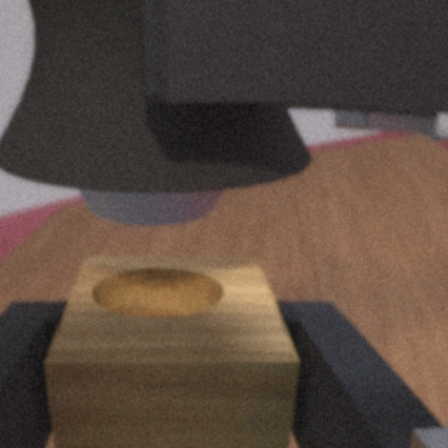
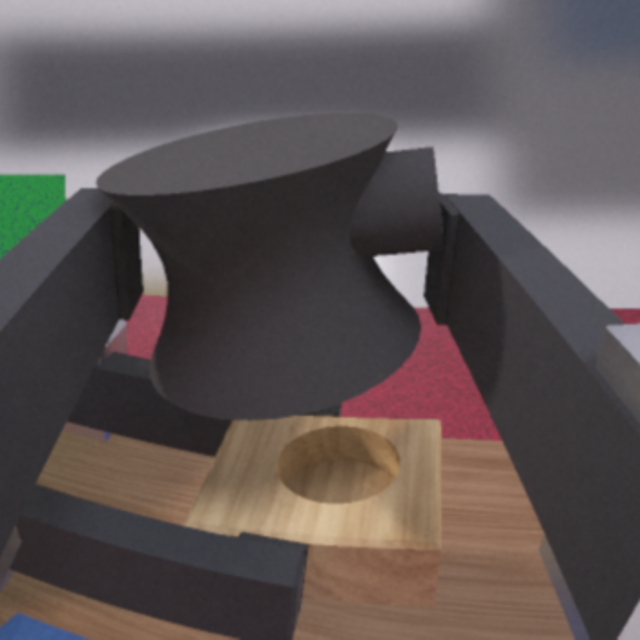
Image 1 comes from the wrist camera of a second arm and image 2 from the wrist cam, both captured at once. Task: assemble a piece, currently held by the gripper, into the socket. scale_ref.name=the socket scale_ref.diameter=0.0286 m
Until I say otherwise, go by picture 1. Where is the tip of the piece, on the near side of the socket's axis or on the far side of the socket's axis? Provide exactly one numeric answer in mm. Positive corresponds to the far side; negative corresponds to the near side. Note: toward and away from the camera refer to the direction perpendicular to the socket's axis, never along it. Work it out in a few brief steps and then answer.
Picture 1: tip at (151, 202), socket at (158, 290)
Picture 2: tip at (292, 382), socket at (338, 462)
Let g be the gap along the axis, d the offset away from picture 1's camera, and s the offset to the right in picture 1
s ≈ -1.2 mm
In picture 1 it looks 16.5 mm out along the axis: 0.93 g + 0.37 d = 16.5
In picture 2 it looks -9.4 mm across the axis (right is positive): 0.99 d - 0.12 s = -9.4
Solving: g = 21.6 mm, d = -9.6 mm
So: -9.6
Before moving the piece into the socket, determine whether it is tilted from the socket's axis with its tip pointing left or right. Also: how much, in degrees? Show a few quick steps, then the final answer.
Tip at (151, 202)
10 mm back along its center line: (151, 151)
If it were straight, that would be at (150, 150)
The difference has a component of 0.9 px right
At about 5.45 px/mm, that's 0.9 / 5.45 = 0.2 mm
Its back end leans asin(0.2 / 10) = 1° that way, so its tip points left
So: 1° left
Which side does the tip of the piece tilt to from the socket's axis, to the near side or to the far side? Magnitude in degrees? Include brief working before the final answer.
Tip at (151, 202)
10 mm back along its center line: (151, 151)
If it were straight, that would be at (150, 150)
The difference has a component of 0.8 px to the near side
At about 0.8 px/mm, that's 0.8 / 0.8 = 1.0 mm
Its back end leans asin(1.0 / 10) = 6° that way, so its tip points to the far side
So: 6° to the far side
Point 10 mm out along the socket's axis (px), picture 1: (157, 246)
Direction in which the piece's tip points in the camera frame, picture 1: [-0.02, 0.87, 0.49]
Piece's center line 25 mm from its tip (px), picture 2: (271, 279)
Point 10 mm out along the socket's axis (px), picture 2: (337, 428)
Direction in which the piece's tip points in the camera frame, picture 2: [0.17, 0.94, 0.28]
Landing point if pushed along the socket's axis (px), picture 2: (298, 457)
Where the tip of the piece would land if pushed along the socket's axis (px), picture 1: (152, 308)
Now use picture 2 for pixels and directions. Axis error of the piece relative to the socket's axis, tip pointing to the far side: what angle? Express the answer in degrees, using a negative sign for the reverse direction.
0
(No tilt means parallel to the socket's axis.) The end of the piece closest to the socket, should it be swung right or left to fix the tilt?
It should be swung left.
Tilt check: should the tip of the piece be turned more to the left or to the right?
left
